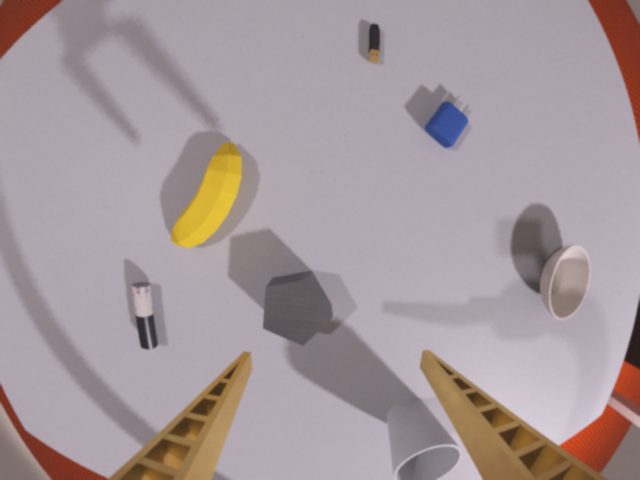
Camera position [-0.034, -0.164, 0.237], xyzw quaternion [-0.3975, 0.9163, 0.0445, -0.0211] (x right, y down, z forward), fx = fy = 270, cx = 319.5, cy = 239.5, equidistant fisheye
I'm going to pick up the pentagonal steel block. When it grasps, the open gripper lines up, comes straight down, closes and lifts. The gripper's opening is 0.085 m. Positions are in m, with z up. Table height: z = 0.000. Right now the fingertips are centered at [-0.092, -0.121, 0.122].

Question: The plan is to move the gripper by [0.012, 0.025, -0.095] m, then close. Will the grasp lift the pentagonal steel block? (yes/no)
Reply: yes

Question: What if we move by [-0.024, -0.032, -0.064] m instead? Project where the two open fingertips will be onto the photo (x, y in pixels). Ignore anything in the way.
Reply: [328, 309] and [441, 305]

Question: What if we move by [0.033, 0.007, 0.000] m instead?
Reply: [195, 322] and [371, 329]
